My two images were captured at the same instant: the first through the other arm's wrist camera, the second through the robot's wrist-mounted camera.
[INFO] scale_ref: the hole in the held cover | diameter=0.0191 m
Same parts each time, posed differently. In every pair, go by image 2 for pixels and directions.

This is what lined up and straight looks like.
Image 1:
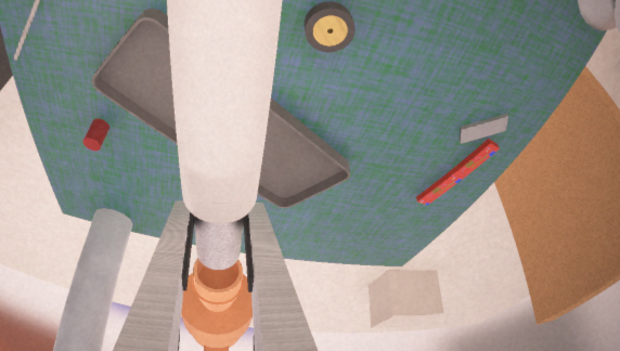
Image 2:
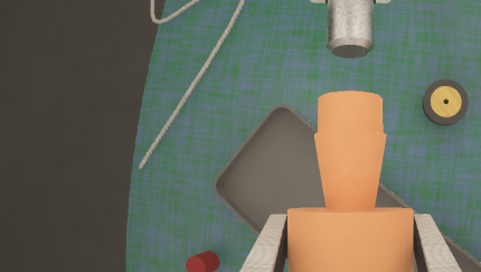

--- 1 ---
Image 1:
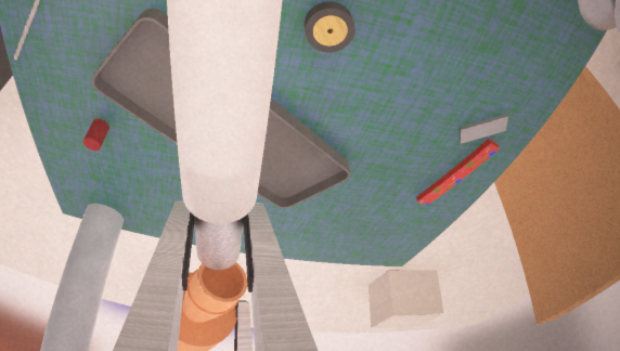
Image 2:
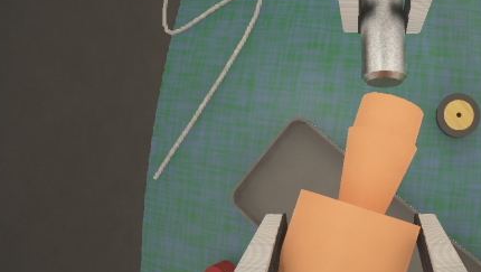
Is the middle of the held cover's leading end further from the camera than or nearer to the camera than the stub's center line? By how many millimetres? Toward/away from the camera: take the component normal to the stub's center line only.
7 mm nearer
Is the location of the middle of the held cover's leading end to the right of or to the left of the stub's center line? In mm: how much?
3 mm right
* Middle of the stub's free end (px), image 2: (384, 82)

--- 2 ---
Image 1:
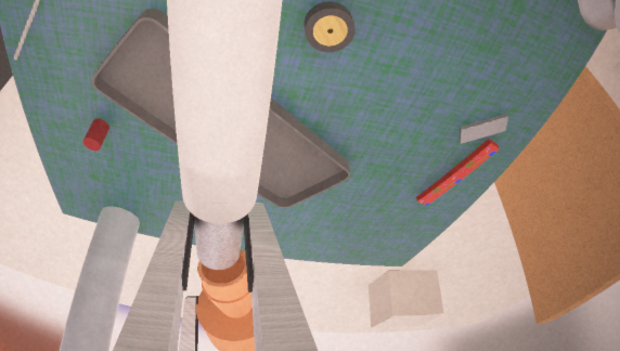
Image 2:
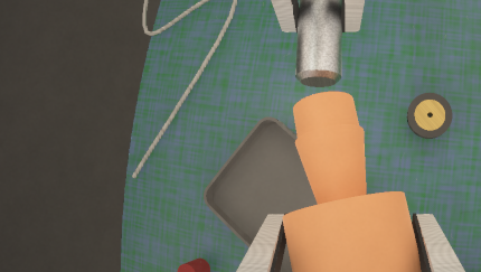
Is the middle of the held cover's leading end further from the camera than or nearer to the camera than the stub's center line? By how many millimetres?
2 mm nearer
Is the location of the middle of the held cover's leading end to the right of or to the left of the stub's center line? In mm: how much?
2 mm right
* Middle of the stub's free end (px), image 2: (318, 82)
